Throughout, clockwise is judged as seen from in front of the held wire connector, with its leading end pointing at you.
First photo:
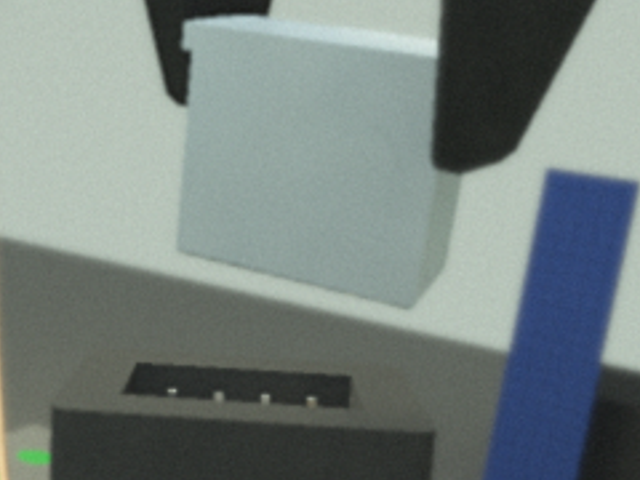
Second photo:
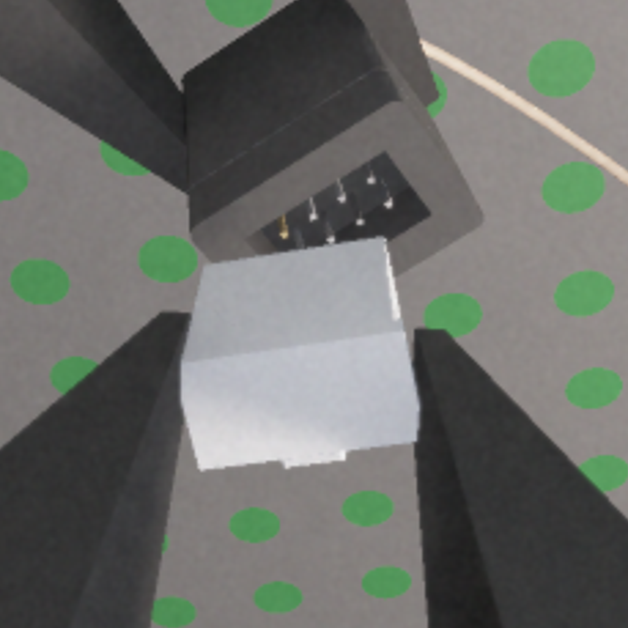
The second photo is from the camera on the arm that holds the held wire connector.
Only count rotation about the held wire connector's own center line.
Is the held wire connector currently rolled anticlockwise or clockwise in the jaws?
clockwise
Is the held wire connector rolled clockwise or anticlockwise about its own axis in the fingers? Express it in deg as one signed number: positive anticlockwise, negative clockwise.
-14
